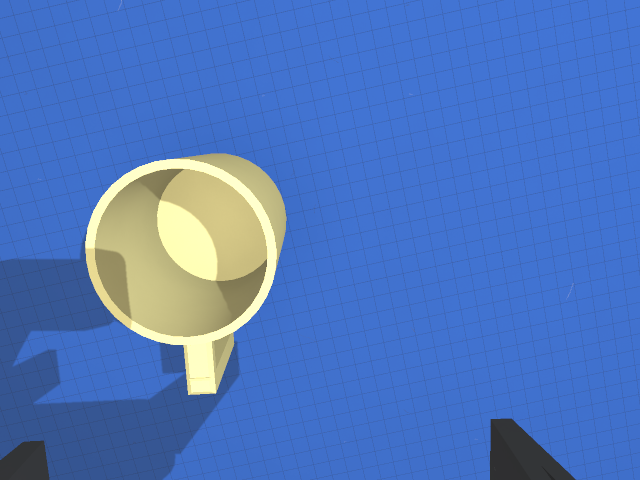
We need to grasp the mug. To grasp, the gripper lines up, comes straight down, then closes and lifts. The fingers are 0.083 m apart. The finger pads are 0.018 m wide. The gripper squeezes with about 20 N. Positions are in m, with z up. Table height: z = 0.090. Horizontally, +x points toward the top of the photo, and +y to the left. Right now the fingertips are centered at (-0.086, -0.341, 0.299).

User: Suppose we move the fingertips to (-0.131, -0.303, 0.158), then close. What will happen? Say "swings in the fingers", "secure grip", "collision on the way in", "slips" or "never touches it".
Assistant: secure grip

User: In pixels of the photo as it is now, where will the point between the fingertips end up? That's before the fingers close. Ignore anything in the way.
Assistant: (209, 380)

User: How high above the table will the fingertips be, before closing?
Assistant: 0.068 m

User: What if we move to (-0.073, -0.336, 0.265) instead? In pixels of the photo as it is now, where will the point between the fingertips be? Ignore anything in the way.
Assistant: (258, 342)

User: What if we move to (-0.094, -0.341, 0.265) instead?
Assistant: (280, 425)
